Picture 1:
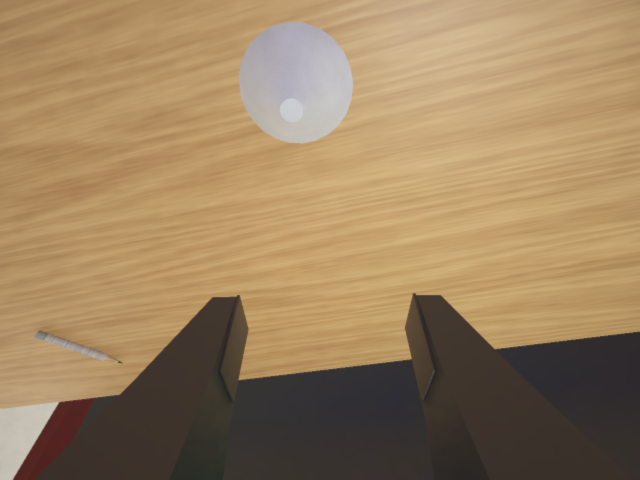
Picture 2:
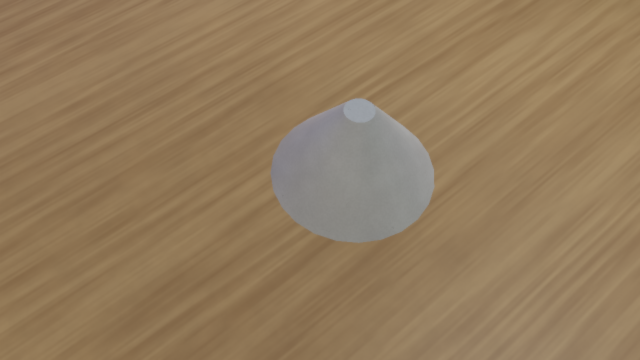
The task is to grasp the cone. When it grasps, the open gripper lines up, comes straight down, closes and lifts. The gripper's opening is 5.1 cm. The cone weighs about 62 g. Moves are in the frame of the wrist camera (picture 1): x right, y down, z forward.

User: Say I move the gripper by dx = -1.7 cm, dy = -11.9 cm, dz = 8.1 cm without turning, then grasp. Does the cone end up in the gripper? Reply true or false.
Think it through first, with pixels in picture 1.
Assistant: Open fingertips: (246, 67) and (338, 65)
Their height above the table: 2.5 cm
Way in: clear.
The fingers overlap it by 1.1 cm from their tips.
They meet a corner or a slope.
That's too steep for friction to hold.
Answer: false

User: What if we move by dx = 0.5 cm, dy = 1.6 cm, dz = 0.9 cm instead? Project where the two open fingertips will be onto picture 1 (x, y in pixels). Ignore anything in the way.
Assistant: (264, 354) and (415, 353)

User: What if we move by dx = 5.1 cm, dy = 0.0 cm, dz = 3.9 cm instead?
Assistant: (383, 292) and (503, 291)

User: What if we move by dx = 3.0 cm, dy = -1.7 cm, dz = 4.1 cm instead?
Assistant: (335, 253) and (453, 252)

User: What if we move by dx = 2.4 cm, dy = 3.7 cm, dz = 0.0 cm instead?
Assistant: (321, 431) and (485, 430)

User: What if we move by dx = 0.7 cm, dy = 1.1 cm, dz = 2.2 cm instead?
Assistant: (275, 328) and (411, 327)

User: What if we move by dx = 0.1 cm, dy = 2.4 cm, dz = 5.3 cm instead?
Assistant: (271, 339) and (379, 338)

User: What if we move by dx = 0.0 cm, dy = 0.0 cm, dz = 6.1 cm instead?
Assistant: (272, 285) and (375, 284)
